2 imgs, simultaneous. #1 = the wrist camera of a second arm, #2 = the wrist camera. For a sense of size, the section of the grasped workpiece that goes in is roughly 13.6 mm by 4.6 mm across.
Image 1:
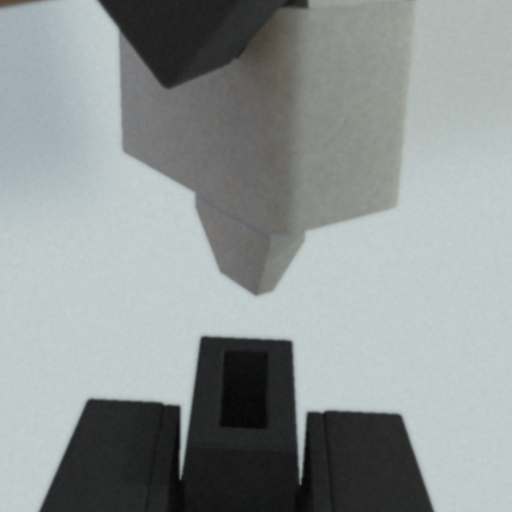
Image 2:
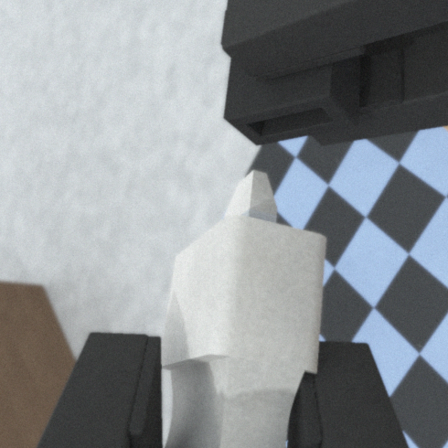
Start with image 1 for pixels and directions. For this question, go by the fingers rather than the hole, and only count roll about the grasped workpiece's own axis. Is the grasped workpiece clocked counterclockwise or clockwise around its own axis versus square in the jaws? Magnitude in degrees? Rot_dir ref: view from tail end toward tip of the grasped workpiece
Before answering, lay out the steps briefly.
Across its tip, its midline runs from (237, 283) to (254, 278)
Square in the fingers, that would run from (239, 285) to (252, 277)
So it's rolled about 20° clockwise
Answer: 20° clockwise
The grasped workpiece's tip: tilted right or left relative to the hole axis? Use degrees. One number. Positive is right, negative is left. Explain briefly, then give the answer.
Tip at (246, 281)
20 mm back along its center line: (251, 98)
If it were straight, that would be at (253, 100)
The difference has a component of 2.4 px left
At about 10.21 px/mm, that's 2.4 / 10.21 = 0.2 mm
Its tail end leans asin(0.2 / 20) = 1° that way, so its tip points right
Answer: 1
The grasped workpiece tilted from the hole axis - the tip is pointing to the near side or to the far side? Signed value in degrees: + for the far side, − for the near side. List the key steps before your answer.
Tip at (246, 281)
20 mm back along its center line: (251, 98)
If it were straight, that would be at (253, 100)
The difference has a component of 1.6 px to the far side
At about 2.81 px/mm, that's 1.6 / 2.81 = 0.6 mm
Its tail end leans asin(0.6 / 20) = 2° that way, so its tip points to the near side
Answer: -2
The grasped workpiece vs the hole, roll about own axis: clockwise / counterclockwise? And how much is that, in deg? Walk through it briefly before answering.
Across its tip, its midline runs from (237, 283) to (254, 278)
Matched to the hole, that would run from (235, 281) to (256, 281)
So it's rolled about 36° counterclockwise
Answer: 36° counterclockwise
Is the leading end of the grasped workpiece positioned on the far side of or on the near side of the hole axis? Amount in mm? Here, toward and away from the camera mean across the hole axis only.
6.5 mm to the far side
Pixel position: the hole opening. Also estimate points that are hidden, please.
(244, 385)
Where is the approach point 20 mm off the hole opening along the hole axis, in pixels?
(251, 209)
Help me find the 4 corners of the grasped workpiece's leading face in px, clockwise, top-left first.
(219, 272), (237, 267), (273, 291), (255, 296)
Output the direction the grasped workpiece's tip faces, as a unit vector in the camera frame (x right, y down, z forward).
[-0.02, 0.93, 0.37]
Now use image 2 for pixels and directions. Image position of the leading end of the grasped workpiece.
(252, 178)
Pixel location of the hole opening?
(289, 123)
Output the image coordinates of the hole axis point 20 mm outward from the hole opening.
(280, 238)
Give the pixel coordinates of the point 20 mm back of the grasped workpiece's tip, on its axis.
(238, 297)
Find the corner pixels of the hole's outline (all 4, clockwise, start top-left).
(246, 124), (321, 108), (334, 122), (261, 137)
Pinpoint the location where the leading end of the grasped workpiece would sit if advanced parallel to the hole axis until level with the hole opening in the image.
(257, 131)
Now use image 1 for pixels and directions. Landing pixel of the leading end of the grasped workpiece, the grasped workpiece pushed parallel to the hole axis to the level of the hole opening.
(243, 351)
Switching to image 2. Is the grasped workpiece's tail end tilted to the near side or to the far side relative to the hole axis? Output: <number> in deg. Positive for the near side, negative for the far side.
-1
